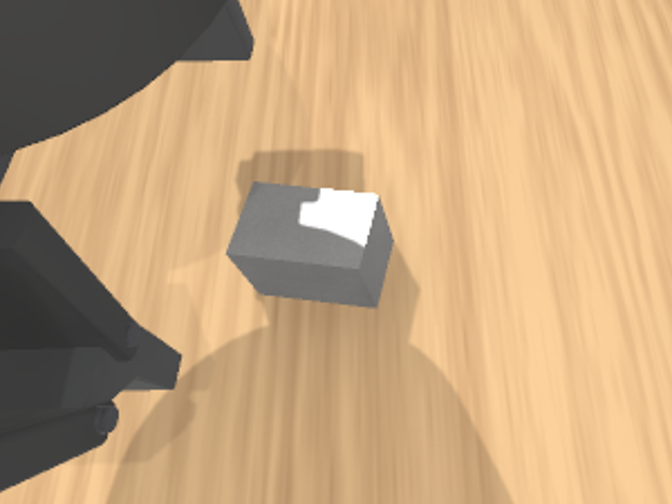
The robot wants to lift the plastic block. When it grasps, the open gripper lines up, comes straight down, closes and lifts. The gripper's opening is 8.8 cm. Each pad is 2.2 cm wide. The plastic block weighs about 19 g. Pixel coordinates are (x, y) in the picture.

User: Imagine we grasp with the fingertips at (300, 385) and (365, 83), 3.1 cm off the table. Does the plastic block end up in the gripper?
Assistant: No.
